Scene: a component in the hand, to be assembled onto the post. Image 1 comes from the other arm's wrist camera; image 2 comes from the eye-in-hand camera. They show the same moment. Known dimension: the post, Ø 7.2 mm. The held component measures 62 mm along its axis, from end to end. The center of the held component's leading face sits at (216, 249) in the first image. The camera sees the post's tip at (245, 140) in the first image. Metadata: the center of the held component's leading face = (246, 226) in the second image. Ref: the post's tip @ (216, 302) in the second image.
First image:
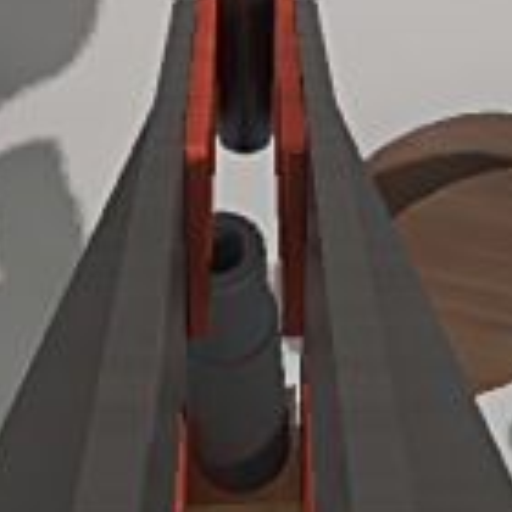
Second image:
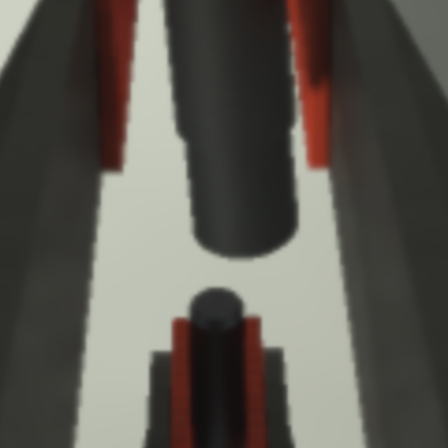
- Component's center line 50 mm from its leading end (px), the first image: (245, 469)
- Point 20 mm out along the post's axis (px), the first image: (245, 256)
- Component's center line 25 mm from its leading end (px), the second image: (228, 32)
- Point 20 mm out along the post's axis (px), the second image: (214, 166)
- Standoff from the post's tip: 14.6 mm
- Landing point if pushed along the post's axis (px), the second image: (247, 327)
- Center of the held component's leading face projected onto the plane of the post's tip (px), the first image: (215, 162)
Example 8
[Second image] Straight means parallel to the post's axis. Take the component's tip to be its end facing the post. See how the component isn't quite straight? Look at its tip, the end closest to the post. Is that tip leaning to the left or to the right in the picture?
Right
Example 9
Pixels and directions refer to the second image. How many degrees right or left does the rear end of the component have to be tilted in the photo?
4° right.
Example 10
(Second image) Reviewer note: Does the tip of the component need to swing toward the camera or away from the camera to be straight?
The tip needs to swing 6° away from the camera.
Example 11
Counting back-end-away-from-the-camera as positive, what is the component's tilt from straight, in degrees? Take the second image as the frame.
6 degrees
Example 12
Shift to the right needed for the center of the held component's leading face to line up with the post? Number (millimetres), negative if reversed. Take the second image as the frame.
-3.8
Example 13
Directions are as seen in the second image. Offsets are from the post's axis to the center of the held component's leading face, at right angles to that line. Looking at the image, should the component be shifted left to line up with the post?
Yes
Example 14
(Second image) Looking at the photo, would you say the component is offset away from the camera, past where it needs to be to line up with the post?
No
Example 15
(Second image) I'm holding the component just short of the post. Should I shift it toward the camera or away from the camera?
I should shift it away from the camera.
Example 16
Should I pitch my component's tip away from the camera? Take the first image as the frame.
Yes.
